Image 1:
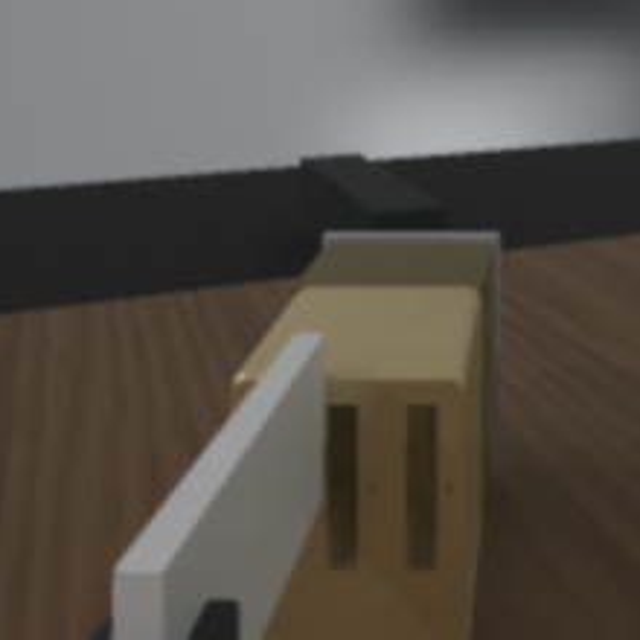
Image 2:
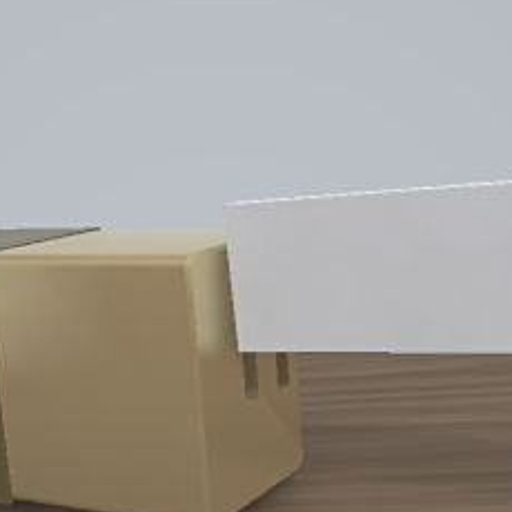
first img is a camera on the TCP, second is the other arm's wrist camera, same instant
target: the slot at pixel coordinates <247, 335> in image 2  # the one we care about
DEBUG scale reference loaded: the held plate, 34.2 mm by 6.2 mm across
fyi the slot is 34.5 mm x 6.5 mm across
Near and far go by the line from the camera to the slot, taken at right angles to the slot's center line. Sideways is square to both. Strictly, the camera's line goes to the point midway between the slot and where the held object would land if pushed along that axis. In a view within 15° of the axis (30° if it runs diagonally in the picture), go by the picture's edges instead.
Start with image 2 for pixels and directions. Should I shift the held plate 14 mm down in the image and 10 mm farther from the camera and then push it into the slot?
No. Swing the held plate's rear end 2.3° down in the image, pivoting on its leading end. Then make that move, and guide it straight in.
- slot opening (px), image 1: (342, 486)
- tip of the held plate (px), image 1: (309, 415)
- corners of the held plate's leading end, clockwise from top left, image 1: (296, 332), (325, 332), (323, 500), (293, 500)
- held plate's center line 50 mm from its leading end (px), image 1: (240, 535)
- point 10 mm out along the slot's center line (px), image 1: (332, 511)
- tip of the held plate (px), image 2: (236, 276)
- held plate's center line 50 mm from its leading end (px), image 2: (443, 269)
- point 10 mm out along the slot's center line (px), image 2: (284, 337)
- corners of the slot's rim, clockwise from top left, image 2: (236, 267), (249, 263), (259, 400), (246, 407)
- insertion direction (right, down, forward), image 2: [-0.86, -0.05, 0.51]
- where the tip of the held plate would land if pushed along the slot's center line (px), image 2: (229, 276)
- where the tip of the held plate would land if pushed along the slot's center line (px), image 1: (311, 411)
